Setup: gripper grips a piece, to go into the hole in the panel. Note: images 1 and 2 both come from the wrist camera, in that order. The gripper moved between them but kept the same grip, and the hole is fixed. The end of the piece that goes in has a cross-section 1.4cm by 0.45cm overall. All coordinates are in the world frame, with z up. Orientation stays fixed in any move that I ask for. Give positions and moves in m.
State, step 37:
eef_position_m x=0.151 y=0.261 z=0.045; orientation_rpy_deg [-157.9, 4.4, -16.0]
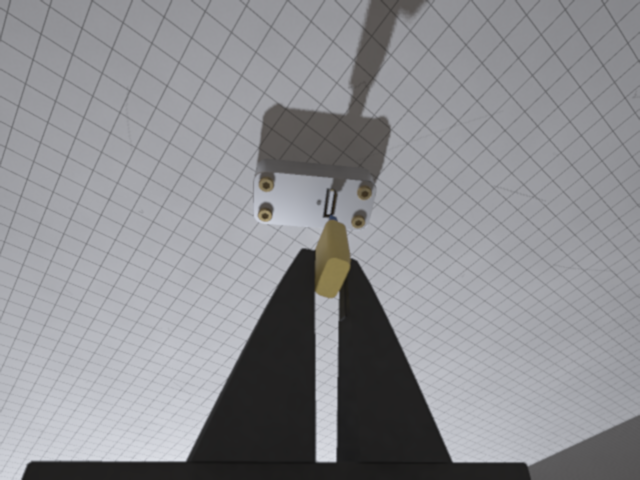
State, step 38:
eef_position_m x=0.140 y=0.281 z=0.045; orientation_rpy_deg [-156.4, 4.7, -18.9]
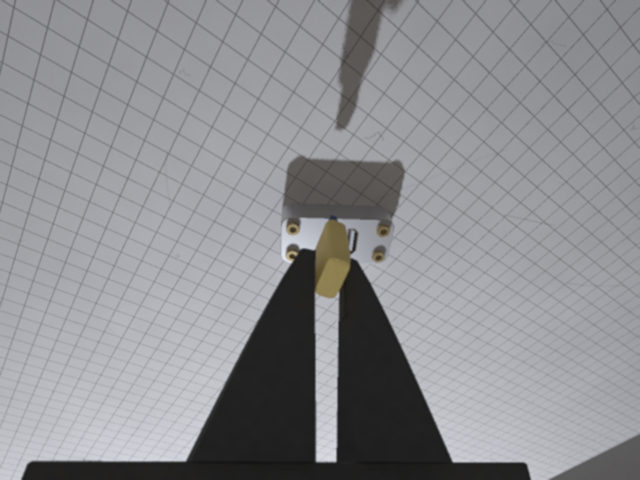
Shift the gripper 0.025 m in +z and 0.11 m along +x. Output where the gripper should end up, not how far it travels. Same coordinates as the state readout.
x=0.250 y=0.281 z=0.070
